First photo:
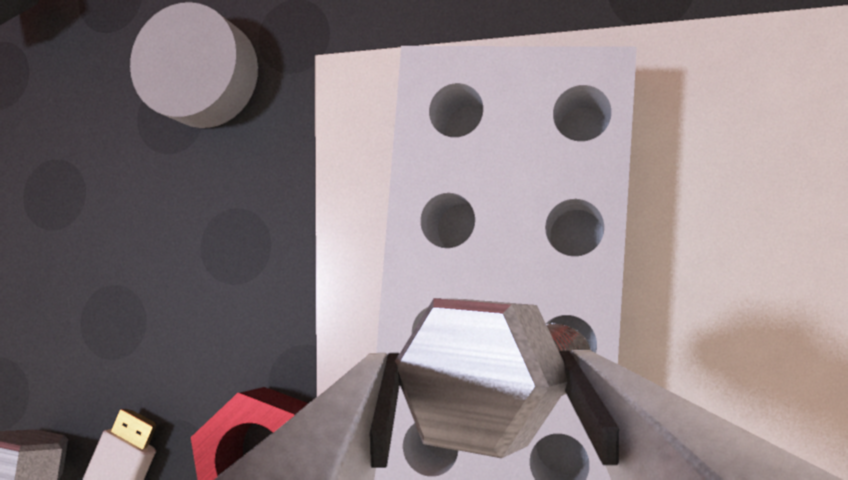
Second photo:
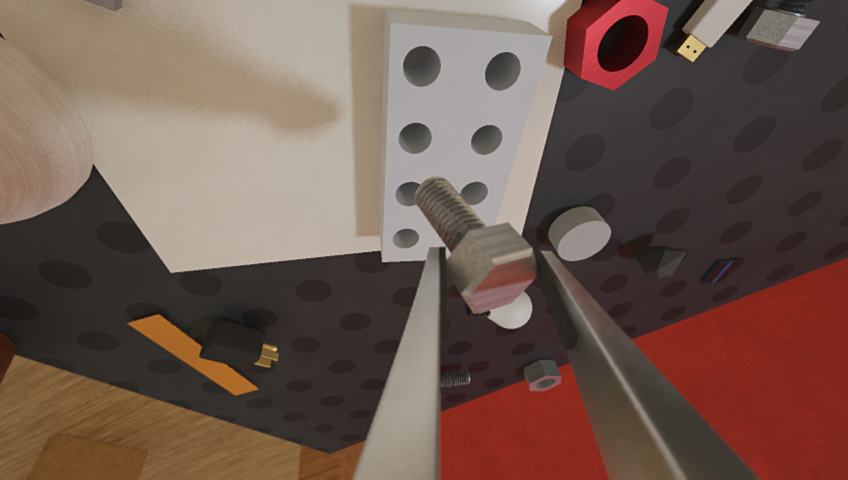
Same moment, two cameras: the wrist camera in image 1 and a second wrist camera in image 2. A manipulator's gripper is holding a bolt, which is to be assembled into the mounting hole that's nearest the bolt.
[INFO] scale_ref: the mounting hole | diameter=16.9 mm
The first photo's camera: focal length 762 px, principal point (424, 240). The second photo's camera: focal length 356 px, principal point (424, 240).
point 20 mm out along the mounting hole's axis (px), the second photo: (421, 159)
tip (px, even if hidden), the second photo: (431, 192)
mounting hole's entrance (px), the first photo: (567, 344)
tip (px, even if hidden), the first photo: (559, 358)
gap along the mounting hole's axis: 47.9 mm
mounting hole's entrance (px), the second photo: (415, 138)
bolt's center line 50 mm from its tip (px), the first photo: (468, 375)
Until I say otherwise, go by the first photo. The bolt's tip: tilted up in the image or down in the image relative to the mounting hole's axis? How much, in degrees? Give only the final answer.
0°
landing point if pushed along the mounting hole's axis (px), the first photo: (567, 347)
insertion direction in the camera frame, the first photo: [0.22, 0.08, 0.97]
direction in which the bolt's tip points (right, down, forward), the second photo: [-0.41, -0.63, 0.66]
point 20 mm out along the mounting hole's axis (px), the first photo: (564, 348)
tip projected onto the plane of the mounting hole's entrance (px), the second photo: (415, 137)
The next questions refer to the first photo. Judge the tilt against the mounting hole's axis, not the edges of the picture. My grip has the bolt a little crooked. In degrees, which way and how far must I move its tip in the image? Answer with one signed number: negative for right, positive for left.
15°
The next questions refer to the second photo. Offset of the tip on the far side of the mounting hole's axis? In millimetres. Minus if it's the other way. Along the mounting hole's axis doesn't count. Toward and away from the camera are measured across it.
-0.8
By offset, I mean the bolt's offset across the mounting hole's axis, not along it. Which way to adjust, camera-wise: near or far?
Far.
